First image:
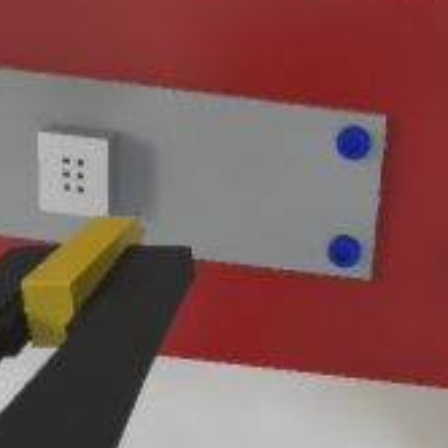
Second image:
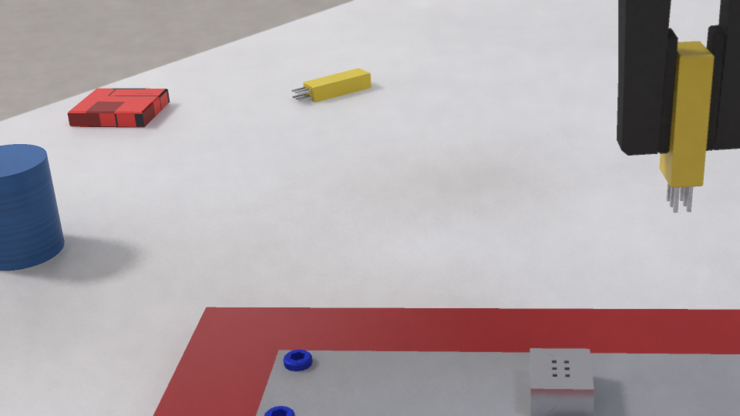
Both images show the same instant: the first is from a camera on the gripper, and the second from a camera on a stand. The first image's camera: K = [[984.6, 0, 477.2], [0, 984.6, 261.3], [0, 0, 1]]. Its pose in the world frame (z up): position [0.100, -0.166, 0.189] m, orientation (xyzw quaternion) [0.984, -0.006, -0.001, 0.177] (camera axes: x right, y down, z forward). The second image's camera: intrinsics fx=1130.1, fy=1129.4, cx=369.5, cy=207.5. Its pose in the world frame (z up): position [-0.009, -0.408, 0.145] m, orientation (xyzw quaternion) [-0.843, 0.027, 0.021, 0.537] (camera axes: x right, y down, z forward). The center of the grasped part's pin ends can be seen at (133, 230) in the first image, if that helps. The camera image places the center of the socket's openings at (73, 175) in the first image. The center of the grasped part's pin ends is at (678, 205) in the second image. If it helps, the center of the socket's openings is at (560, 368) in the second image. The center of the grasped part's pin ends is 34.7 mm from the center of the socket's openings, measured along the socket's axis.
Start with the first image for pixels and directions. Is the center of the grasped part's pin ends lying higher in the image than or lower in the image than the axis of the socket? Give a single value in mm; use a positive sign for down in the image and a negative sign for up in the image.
-1

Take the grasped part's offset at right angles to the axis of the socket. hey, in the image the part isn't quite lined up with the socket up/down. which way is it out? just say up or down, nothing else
up

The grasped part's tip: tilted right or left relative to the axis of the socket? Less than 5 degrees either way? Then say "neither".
neither

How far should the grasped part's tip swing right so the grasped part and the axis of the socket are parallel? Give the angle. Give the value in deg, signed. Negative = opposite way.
1

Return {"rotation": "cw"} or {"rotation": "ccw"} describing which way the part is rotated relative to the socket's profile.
{"rotation": "ccw"}
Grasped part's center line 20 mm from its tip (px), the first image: (85, 280)
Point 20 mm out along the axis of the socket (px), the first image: (26, 208)
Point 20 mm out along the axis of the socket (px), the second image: (561, 282)
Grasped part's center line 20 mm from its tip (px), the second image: (686, 108)
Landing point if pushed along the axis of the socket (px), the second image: (669, 358)
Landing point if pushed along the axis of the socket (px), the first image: (196, 169)

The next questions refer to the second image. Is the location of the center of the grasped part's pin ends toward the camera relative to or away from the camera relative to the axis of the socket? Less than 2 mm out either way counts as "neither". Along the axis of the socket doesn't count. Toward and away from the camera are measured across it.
Away

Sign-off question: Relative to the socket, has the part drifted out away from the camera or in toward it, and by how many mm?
Out away from the camera, 6 mm

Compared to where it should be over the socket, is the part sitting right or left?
right
